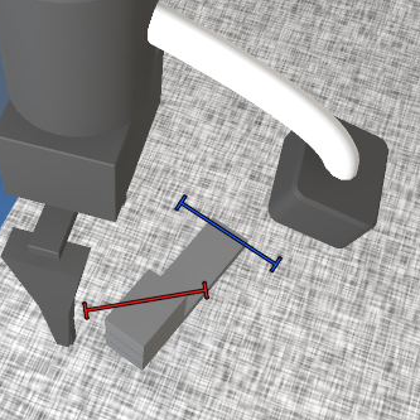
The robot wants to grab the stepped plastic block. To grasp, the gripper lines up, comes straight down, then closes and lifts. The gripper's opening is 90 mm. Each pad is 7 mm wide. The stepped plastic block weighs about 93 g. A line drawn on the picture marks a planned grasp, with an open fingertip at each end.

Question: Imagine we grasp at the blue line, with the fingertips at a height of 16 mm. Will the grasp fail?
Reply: Yes.
